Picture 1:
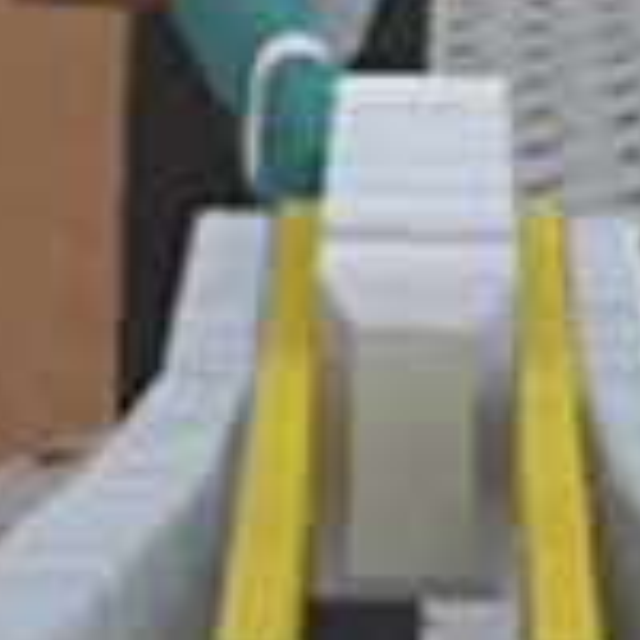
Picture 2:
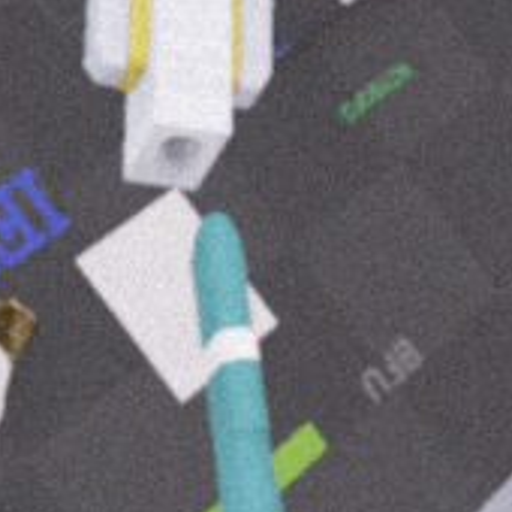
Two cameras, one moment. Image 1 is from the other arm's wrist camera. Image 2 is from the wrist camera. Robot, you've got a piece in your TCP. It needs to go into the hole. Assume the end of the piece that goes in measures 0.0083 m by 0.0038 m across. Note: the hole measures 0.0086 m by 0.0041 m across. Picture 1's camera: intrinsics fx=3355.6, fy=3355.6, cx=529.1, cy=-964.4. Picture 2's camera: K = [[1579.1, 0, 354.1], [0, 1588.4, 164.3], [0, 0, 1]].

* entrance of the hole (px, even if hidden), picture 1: (418, 212)
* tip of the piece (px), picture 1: (325, 209)
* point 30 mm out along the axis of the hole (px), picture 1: (423, 20)
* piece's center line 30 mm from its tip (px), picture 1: (258, 44)
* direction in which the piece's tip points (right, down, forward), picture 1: [0.18, -0.05, -0.98]
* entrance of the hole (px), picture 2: (175, 157)
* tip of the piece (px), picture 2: (211, 225)
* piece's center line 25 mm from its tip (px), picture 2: (247, 481)
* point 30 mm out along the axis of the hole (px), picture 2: (168, 459)
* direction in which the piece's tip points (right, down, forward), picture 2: [-0.17, -0.90, 0.40]
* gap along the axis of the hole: 6 mm
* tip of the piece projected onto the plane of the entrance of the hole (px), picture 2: (211, 172)
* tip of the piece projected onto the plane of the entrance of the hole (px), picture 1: (321, 254)
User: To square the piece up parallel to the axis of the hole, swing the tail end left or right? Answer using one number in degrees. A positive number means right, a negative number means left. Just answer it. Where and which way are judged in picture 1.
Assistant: 9
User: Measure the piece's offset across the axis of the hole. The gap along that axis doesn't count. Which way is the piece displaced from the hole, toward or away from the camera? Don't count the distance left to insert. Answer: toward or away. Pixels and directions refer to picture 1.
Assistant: away
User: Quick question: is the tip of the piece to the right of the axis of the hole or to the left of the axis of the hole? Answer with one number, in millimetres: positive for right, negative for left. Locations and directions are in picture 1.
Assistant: -4
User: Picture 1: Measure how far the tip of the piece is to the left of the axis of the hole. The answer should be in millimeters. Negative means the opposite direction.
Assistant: 4
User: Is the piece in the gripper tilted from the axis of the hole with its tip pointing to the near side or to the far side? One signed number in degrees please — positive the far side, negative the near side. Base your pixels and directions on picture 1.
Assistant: -2
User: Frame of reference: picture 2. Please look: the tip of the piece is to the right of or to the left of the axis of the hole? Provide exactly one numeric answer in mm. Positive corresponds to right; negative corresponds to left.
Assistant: 4
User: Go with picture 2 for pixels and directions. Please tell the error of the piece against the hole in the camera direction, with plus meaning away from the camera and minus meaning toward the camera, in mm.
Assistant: +3 mm
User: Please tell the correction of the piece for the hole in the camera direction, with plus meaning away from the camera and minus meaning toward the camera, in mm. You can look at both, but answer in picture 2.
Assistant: -3 mm
